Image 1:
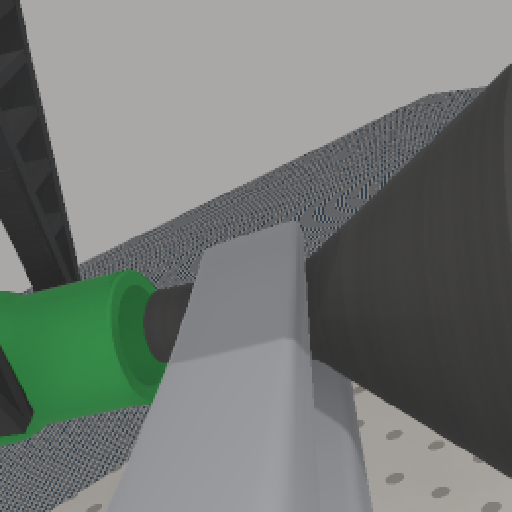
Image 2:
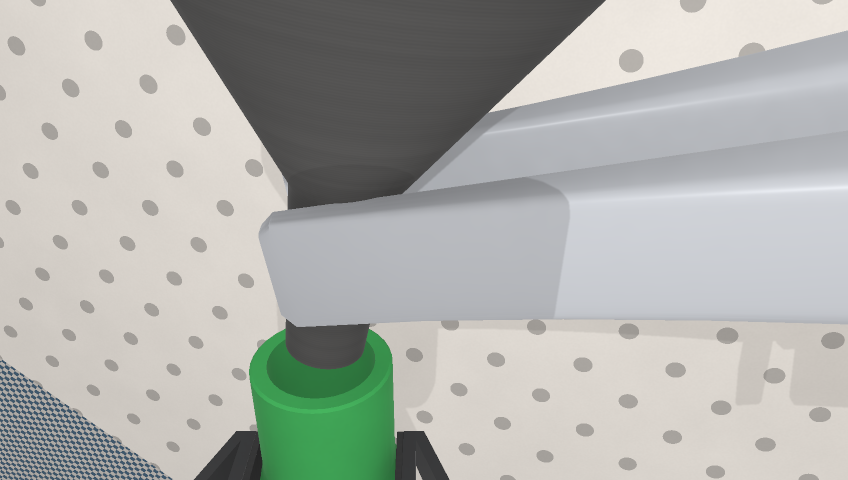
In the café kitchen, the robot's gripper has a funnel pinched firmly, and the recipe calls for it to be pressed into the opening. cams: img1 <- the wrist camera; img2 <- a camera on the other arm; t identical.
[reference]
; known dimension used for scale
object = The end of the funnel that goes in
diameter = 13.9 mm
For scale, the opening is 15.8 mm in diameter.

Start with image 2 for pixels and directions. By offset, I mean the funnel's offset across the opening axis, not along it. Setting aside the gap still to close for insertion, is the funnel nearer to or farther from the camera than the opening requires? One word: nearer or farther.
nearer
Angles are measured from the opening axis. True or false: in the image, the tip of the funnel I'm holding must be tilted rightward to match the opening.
True
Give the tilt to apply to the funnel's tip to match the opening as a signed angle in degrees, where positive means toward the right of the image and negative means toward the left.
+9.2°
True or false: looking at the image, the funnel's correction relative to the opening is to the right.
False
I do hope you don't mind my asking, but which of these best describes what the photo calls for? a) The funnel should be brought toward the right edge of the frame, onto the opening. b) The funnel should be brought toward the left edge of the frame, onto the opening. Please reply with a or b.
b
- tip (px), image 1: (163, 326)
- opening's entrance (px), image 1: (143, 334)
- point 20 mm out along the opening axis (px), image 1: (262, 308)
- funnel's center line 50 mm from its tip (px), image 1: (485, 290)
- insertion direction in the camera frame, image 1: [-0.92, 0.26, 0.28]
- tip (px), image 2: (325, 343)
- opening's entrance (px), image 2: (321, 360)
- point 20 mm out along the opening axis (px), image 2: (310, 243)
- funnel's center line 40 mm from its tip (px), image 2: (358, 70)
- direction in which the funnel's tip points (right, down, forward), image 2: [-0.16, 0.85, 0.50]
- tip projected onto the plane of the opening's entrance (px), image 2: (327, 367)
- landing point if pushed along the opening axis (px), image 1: (137, 331)
